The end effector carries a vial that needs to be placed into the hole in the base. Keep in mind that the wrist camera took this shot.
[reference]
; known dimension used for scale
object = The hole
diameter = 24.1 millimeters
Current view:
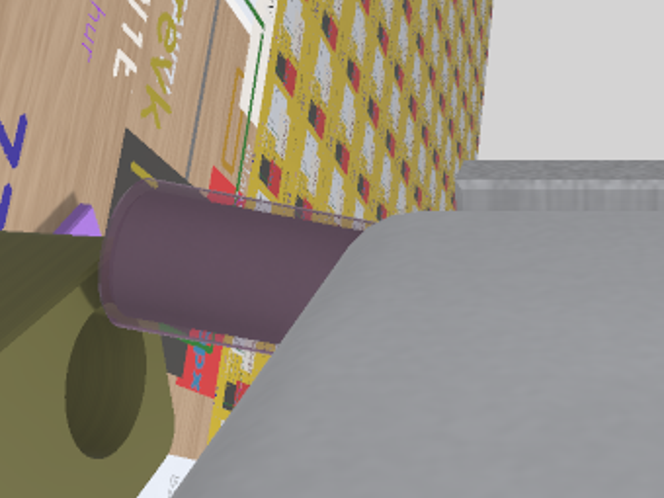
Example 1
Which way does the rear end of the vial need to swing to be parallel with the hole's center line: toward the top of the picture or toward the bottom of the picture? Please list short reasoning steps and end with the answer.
Tip at (130, 251)
20 mm back along its center line: (259, 275)
If it were straight, that would be at (257, 259)
The difference has a component of 16.0 px toward the bottom of the picture
At about 6.45 px/mm, that's 16.0 / 6.45 = 2.5 mm
Its rear end leans asin(2.5 / 20) = 7° that way, so its tip points toward the top of the picture
Final answer: Up
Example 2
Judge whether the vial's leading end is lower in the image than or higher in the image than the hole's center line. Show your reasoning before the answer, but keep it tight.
Tip at (130, 251), hole at (108, 380)
Gap along the axis ≈ 1.8 mm
Pushed straight in, it lands at (118, 250)
Its miss has a component of 130.0 px toward the top of the picture
Scale that way ≈ 6.49 px/mm
Offset = 130.0 / 6.49 = 20.0 mm
Final answer: Higher
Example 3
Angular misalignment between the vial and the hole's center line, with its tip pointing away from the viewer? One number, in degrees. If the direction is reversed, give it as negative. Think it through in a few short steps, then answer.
Tip at (130, 251)
20 mm back along its center line: (259, 275)
If it were straight, that would be at (257, 259)
The difference has a component of 4.8 px away from the viewer
At about 2.38 px/mm, that's 4.8 / 2.38 = 2.0 mm
Its rear end leans asin(2.0 / 20) = 6° that way, so its tip points toward the viewer
Final answer: -6
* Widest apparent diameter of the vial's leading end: 137 px
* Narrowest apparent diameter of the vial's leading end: 54 px
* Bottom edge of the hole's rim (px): (102, 458)
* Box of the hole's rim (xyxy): [65, 302, 146, 459]
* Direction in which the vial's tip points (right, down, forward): [-0.98, -0.19, -0.06]
